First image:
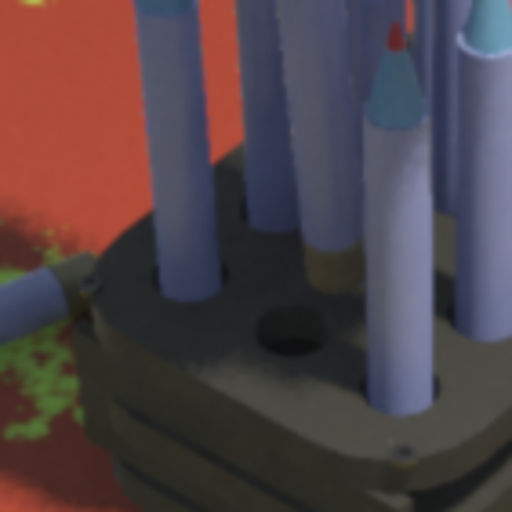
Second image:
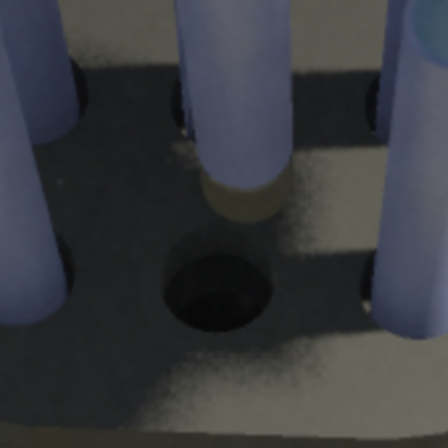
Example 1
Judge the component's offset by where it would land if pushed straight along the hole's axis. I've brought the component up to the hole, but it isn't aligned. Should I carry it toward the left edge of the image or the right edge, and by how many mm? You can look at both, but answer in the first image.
The left edge, 7.4 mm
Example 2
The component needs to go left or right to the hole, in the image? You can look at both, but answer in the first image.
Left
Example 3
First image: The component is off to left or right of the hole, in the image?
Right
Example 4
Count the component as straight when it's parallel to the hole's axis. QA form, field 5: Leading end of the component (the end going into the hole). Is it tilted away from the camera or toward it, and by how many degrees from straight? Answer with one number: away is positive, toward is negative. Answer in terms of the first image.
2.1°
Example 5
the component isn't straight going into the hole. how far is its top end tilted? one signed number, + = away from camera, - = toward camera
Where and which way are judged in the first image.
-2.1°
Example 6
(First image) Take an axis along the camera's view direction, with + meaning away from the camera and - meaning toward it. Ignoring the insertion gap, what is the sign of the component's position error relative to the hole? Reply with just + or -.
+
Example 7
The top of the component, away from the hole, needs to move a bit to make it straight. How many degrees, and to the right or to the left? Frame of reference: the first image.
2.8° to the right
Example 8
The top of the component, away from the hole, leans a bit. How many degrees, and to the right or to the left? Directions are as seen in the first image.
2.8° to the left
